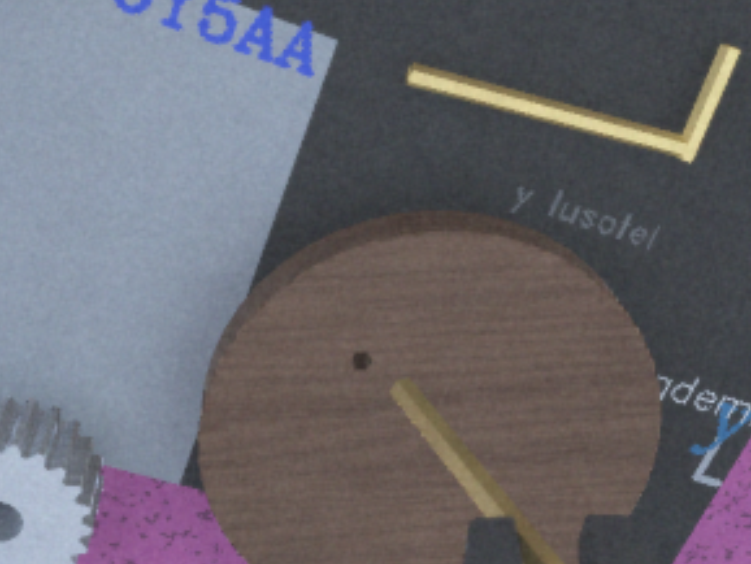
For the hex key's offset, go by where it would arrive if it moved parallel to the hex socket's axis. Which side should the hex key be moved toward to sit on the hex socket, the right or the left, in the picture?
left

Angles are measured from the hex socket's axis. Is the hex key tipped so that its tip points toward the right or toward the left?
Its tip points toward the left.

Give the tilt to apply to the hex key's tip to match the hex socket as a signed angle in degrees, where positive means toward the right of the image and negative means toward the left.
+15°

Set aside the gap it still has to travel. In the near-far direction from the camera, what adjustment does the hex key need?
Move it farther from the camera.

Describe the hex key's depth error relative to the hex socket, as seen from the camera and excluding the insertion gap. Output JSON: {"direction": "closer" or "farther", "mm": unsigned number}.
{"direction": "closer", "mm": 17}

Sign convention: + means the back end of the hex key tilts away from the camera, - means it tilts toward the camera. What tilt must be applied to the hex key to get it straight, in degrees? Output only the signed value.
-4

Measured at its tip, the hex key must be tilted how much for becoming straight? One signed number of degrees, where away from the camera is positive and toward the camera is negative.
+4°

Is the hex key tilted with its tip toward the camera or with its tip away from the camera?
It's tilted 4° with its tip toward the camera.
